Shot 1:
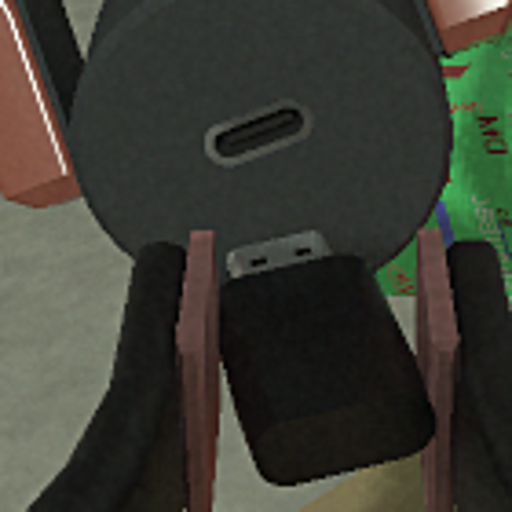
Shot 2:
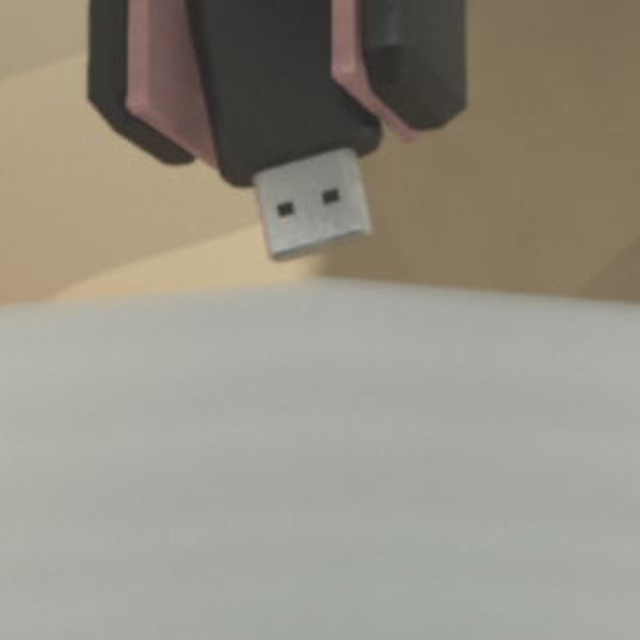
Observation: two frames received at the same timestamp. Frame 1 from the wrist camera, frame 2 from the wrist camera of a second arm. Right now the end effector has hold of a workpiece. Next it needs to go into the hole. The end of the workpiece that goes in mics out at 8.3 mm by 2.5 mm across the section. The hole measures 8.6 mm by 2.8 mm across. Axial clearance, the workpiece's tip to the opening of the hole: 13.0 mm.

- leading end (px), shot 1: (276, 251)
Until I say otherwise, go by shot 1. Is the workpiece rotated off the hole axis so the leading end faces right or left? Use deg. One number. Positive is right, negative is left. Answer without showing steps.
-10
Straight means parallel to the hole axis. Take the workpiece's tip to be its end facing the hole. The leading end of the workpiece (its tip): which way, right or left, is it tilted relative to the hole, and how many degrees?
Left, 10°
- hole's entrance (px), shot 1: (258, 132)
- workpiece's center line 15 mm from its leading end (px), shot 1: (311, 346)
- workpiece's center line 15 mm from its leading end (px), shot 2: (282, 66)
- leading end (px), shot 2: (320, 248)
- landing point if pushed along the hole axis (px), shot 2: (320, 414)
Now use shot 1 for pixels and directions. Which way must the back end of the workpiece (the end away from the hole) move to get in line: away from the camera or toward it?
Away from the camera
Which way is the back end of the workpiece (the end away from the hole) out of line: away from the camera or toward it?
Toward it
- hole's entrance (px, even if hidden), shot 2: (319, 400)
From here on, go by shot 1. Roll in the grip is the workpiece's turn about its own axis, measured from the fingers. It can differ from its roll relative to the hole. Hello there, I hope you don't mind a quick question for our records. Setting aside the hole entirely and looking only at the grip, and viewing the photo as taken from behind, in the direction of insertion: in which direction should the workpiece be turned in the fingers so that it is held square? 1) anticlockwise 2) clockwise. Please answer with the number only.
2
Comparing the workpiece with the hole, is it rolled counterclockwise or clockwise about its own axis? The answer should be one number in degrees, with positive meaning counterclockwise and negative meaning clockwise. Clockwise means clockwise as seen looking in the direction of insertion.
-15
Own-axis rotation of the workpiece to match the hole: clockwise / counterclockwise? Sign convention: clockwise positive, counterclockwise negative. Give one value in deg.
-15
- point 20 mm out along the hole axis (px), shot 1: (253, 255)
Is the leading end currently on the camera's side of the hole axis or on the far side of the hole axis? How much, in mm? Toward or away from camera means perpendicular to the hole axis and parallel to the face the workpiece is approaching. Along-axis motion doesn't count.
4.0 mm to the far side
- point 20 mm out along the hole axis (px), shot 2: (319, 140)
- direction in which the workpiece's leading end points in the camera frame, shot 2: [0.20, 0.97, -0.17]
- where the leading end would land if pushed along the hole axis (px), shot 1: (277, 172)
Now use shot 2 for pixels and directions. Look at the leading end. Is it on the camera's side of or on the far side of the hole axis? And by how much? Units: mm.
4.4 mm to the far side
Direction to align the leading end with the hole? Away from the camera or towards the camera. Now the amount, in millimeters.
4.4 mm towards
